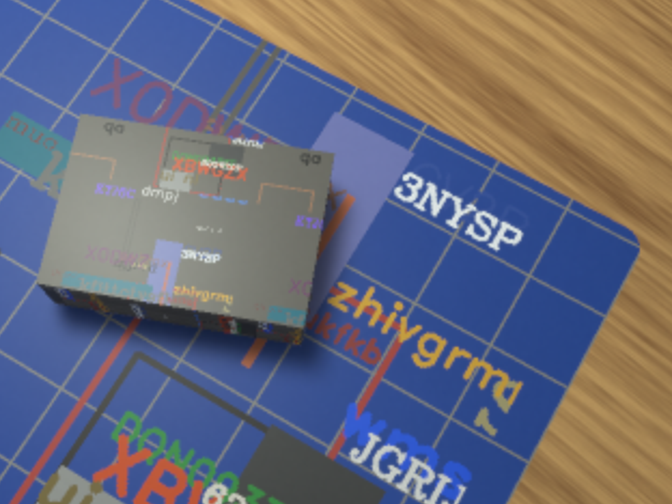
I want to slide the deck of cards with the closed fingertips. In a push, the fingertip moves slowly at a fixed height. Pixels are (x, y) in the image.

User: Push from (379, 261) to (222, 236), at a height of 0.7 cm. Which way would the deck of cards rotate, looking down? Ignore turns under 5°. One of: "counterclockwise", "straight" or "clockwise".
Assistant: straight

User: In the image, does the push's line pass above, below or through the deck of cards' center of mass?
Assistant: Through it

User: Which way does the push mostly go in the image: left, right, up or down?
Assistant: left
